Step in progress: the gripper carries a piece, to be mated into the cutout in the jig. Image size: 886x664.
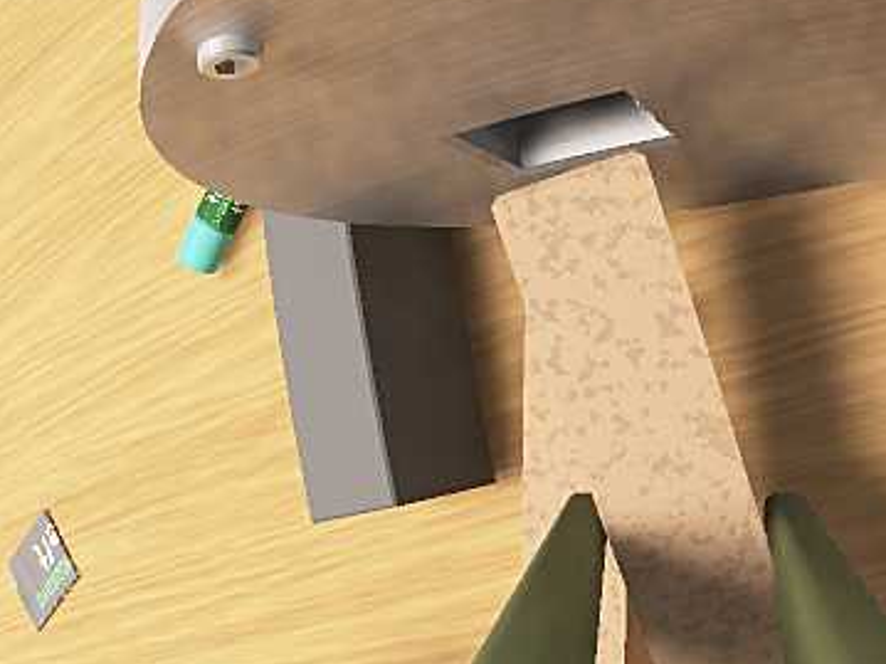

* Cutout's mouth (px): (565, 138)
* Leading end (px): (568, 177)
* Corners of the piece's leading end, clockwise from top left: (498, 196), (632, 150), (631, 162), (513, 201)
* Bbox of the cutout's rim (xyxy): [447, 94, 671, 175]
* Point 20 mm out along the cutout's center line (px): (583, 283)
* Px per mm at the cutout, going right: 7.6
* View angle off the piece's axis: 85 degrees
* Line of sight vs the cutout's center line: 72 degrees
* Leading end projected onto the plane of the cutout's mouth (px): (565, 147)
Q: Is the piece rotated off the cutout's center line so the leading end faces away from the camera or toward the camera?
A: Toward
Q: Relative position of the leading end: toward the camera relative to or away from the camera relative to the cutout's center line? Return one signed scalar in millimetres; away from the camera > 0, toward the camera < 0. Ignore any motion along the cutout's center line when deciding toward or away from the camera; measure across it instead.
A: 3.8
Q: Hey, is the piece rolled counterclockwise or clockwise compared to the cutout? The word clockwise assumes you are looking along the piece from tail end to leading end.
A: Clockwise
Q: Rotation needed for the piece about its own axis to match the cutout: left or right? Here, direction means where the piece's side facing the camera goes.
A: Left
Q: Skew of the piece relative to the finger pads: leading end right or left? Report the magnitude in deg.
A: Left, 18 degrees
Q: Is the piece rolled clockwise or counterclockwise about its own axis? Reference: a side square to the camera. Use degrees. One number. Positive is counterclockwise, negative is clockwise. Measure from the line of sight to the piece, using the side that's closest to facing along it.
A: 2
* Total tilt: 16 degrees
